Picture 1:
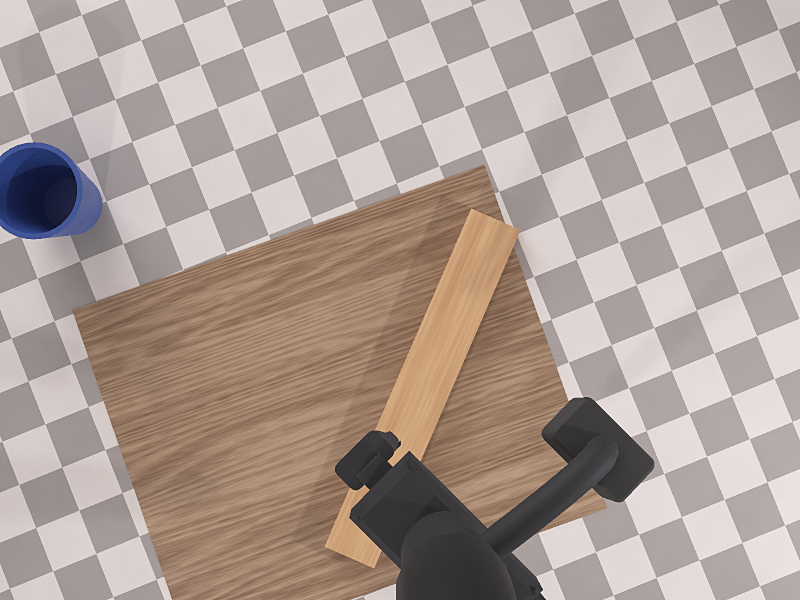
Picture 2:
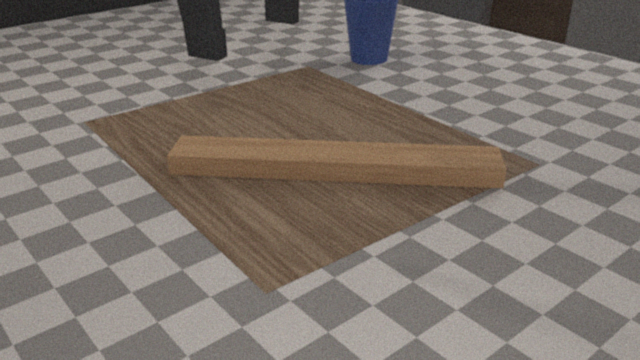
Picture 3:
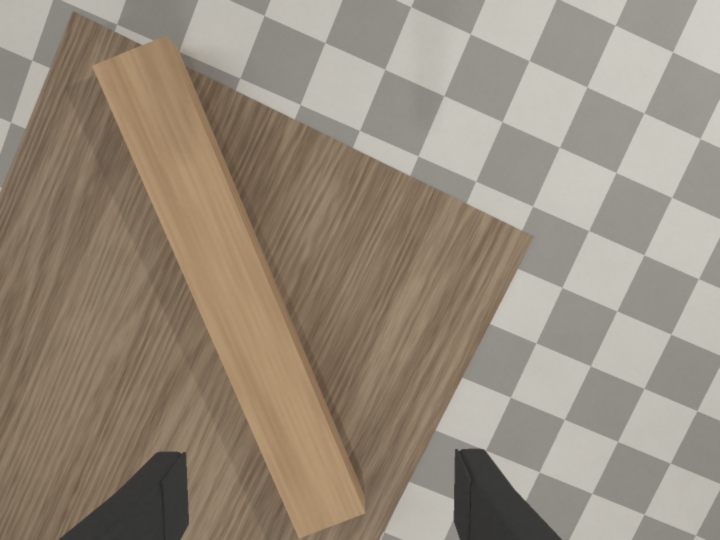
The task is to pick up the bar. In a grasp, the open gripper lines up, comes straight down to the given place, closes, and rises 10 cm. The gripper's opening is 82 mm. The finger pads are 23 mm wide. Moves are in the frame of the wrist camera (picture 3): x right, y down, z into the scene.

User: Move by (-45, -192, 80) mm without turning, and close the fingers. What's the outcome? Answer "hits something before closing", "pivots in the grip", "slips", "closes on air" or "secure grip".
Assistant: closes on air

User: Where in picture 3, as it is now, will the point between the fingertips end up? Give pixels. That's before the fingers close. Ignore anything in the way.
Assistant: (239, 4)

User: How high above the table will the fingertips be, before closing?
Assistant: 14 mm

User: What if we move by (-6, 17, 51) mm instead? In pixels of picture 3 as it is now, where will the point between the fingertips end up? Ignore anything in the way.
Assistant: (315, 472)

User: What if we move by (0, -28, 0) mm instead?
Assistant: (321, 396)

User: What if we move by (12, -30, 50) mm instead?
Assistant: (359, 359)
